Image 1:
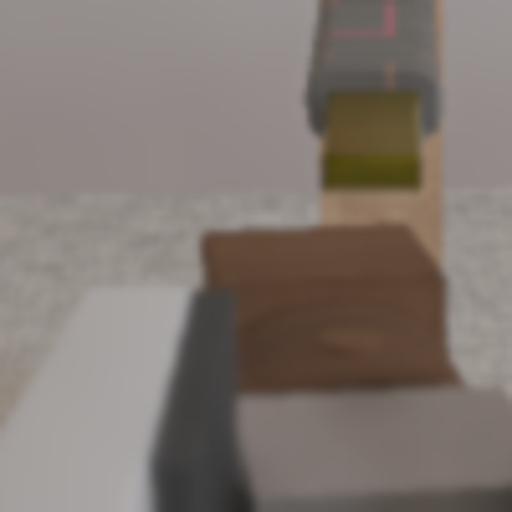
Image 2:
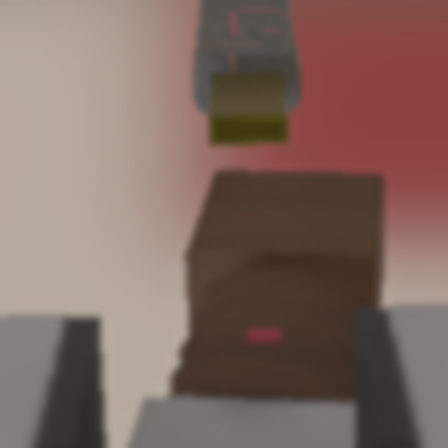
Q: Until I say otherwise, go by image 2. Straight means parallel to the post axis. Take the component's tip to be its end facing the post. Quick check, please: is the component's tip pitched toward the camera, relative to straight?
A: Yes
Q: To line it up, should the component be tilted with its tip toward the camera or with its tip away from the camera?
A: Tilt it 7° with its tip away from the camera.
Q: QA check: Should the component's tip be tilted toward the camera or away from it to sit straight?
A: The tip should be tilted 7° away from the camera.
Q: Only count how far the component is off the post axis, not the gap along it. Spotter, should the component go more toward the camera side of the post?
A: Yes
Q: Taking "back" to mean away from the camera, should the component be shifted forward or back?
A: forward
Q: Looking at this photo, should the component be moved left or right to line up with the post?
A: It should be moved left.
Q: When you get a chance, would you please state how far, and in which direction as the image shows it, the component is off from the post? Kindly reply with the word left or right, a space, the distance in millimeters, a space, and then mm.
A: right 4 mm
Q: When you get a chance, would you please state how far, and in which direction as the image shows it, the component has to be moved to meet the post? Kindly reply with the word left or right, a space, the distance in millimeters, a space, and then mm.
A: left 4 mm
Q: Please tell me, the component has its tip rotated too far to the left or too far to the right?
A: Too far to the right.
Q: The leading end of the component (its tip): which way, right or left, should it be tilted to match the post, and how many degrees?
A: Left, 8°
